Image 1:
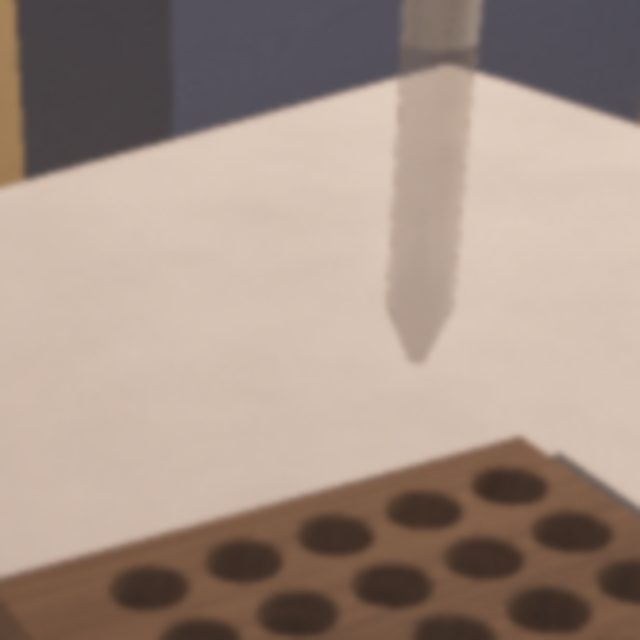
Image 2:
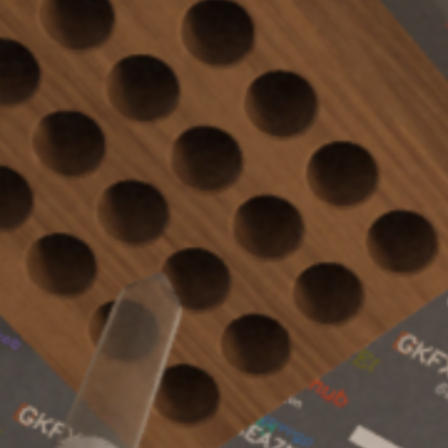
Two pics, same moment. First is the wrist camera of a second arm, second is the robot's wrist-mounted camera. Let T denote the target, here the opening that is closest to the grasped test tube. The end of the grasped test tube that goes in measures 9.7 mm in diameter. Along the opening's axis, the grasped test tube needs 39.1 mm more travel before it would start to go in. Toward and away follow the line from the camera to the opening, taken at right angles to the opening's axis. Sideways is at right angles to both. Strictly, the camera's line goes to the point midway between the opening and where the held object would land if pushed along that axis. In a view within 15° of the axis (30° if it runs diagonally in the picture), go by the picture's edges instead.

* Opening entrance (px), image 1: (391, 584)
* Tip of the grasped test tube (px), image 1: (415, 360)
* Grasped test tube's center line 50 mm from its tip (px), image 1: (442, 7)
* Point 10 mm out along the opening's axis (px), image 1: (395, 529)
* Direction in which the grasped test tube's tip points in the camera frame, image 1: [0.04, 0.82, 0.57]
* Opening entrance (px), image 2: (205, 159)
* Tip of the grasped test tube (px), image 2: (159, 279)
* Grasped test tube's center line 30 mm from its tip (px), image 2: (116, 394)
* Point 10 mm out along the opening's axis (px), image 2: (196, 185)
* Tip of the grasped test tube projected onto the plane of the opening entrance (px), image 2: (200, 166)
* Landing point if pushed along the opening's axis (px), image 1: (398, 587)

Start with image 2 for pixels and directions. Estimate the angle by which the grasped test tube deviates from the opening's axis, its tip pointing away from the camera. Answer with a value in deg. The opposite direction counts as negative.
0.0

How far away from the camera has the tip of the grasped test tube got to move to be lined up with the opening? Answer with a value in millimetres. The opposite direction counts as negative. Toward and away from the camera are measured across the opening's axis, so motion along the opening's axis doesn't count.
-2

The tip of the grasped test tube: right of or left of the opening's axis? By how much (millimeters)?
0 mm
